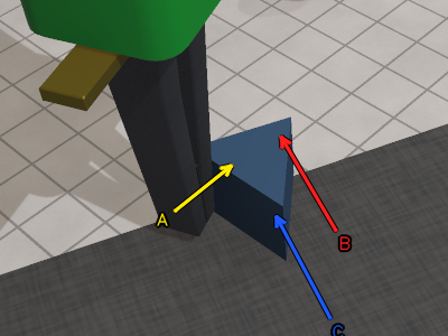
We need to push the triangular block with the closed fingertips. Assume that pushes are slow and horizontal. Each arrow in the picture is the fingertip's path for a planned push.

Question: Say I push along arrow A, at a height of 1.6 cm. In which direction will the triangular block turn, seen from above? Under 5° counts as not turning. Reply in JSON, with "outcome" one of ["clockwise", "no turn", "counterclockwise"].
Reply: {"outcome": "clockwise"}
